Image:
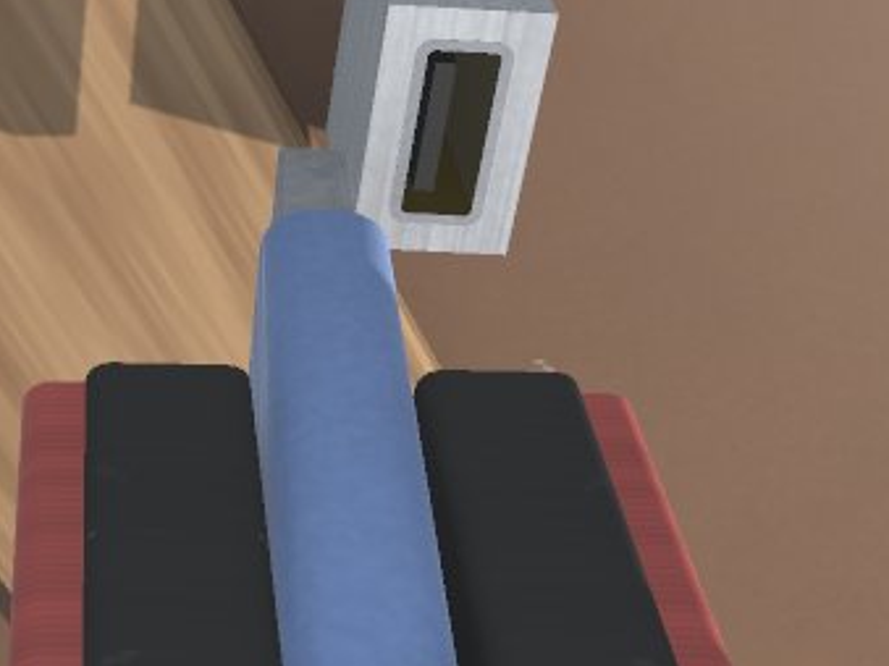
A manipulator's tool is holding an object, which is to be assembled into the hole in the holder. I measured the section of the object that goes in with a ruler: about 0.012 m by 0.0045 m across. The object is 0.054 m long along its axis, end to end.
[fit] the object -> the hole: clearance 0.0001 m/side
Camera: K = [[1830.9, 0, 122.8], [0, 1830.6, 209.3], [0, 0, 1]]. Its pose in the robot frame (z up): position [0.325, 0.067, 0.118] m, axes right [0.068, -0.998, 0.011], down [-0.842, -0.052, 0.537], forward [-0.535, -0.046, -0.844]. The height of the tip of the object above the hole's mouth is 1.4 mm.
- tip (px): x=305, y=226
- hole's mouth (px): x=450, y=135
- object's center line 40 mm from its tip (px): x=344, y=662
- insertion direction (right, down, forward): [-0.01, -0.54, 0.84]
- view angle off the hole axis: 32°
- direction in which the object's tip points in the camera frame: [0.04, -0.51, 0.86]
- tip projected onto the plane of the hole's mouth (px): x=303, y=215
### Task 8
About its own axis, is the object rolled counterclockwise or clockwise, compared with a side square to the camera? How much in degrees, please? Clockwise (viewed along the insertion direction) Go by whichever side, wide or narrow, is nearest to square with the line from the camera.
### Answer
clockwise, 9°
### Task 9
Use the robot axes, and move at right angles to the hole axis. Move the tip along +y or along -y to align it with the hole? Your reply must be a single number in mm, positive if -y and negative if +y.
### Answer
+8.8
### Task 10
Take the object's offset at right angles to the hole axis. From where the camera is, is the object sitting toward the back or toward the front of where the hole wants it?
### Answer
back
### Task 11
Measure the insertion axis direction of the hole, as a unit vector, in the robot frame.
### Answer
[0.00, 0.00, -1.00]
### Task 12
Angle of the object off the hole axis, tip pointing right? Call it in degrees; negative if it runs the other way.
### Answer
+2
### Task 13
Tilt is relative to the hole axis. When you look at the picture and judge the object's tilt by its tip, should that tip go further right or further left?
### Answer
The tip should go further left.
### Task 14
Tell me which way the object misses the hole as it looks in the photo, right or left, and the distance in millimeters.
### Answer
Left, 10.6 millimeters
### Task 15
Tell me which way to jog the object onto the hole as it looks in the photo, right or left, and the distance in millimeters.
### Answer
Right, 10.6 millimeters
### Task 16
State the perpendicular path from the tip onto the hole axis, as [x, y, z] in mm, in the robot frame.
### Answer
[6.7, -8.8, 0.0]
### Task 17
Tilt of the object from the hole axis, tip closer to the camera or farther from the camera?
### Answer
farther
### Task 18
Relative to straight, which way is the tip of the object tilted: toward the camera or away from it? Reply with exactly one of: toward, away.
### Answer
away
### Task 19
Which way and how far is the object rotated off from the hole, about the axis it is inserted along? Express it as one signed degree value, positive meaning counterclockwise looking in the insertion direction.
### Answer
+2°
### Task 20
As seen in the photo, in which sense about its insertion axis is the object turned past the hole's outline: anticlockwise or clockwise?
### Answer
anticlockwise
